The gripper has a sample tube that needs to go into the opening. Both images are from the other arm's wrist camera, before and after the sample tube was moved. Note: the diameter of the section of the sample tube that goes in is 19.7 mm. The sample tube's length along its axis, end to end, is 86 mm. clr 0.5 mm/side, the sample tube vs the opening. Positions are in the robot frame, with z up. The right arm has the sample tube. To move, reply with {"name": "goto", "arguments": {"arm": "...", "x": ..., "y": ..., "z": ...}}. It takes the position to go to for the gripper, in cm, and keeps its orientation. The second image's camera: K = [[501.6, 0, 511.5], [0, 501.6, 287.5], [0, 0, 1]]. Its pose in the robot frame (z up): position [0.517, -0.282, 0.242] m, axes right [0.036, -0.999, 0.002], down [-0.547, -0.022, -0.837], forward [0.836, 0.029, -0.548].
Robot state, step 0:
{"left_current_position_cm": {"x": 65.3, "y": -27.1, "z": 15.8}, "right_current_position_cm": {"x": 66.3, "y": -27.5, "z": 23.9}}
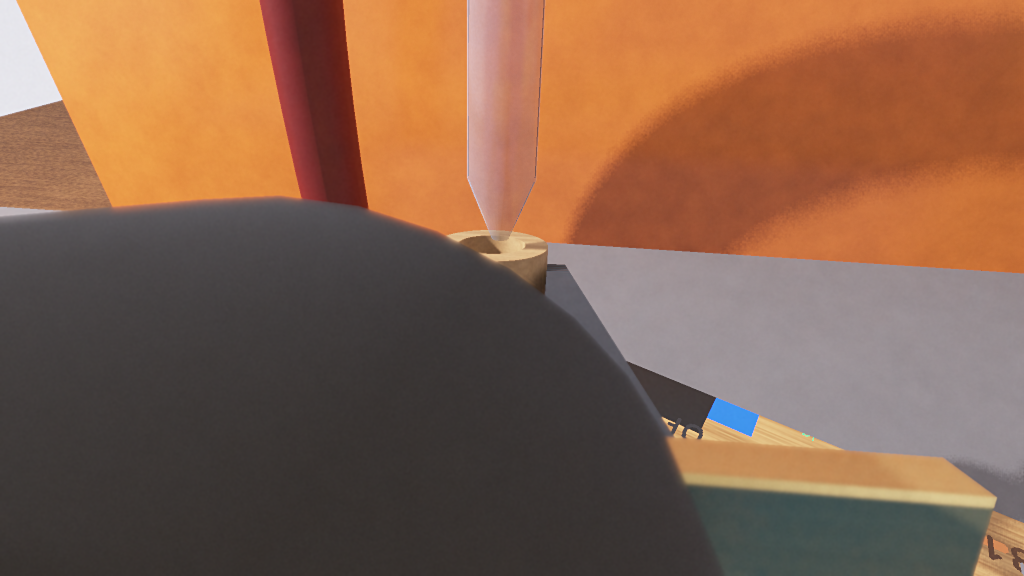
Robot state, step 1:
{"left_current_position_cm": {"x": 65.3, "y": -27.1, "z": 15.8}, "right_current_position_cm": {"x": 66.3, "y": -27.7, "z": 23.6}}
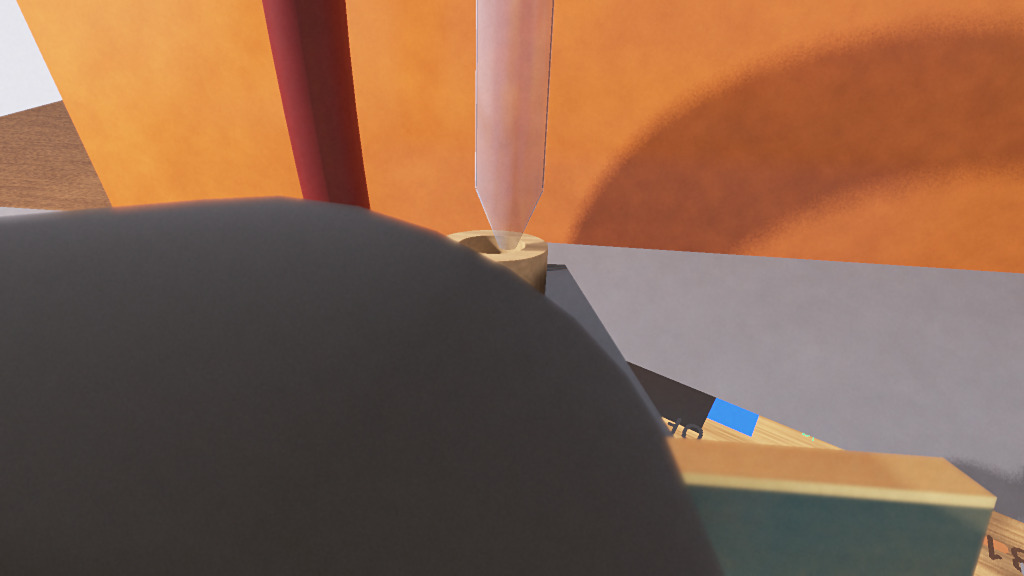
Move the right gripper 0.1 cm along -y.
{"name": "goto", "arguments": {"arm": "right", "x": 66.3, "y": -27.8, "z": 23.6}}
